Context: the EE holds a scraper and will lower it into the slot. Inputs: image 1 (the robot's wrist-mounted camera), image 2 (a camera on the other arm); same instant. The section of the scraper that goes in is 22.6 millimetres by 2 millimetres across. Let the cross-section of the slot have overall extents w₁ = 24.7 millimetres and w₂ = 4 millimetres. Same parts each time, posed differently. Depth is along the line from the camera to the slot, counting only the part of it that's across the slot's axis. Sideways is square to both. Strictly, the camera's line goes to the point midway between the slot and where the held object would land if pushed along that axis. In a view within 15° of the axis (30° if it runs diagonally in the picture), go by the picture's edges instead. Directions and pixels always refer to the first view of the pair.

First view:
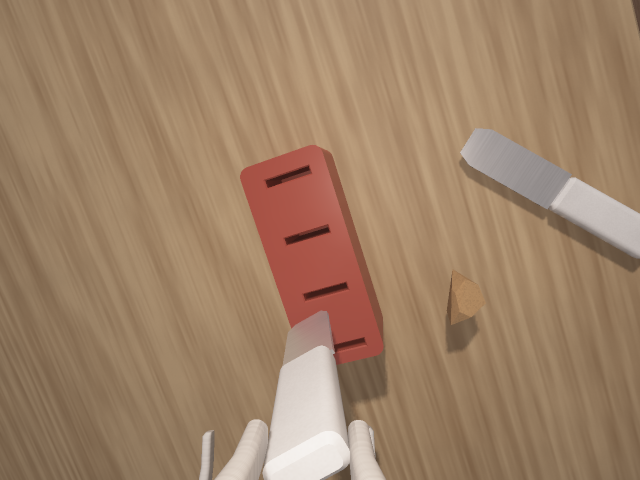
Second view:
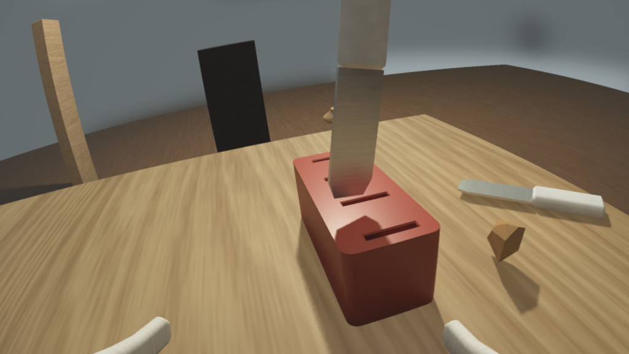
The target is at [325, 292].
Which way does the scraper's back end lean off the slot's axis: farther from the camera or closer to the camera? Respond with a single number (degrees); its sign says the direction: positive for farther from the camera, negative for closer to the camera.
-8
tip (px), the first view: [308, 318]
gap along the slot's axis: 8.5 mm

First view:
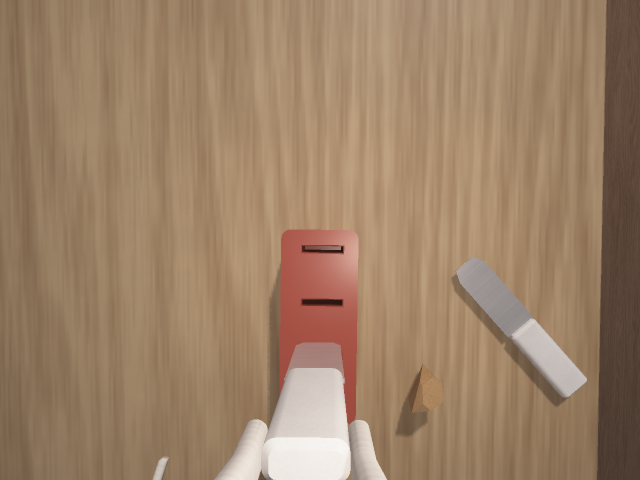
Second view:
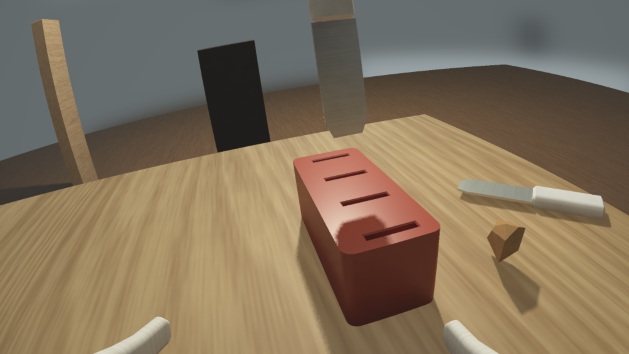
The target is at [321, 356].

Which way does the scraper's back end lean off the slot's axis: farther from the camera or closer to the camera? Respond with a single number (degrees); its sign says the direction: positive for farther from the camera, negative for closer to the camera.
-3
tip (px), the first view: [318, 343]
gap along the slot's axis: 29.4 mm
